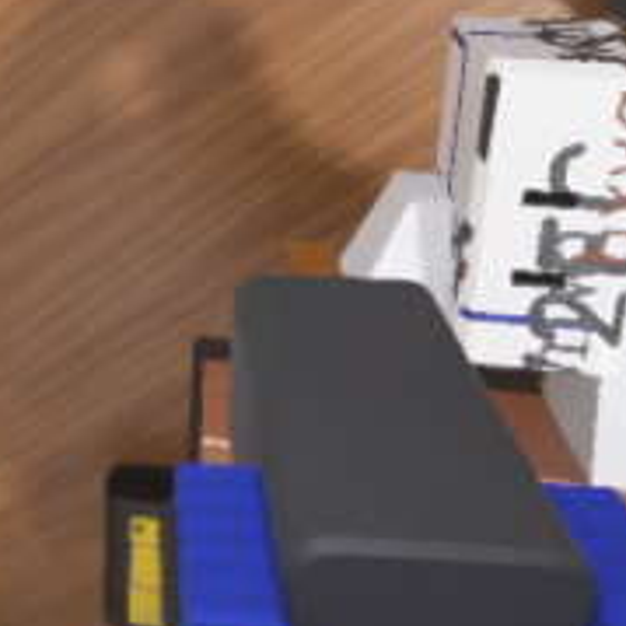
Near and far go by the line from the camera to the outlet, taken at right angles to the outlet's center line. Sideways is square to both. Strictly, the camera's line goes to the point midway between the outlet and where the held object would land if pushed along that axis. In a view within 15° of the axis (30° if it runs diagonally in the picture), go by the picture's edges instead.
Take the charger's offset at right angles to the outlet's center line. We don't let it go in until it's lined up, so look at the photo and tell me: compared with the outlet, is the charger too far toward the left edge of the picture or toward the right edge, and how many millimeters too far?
Toward the left edge, 32.6 mm
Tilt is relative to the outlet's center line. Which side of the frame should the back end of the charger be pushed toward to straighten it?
Left
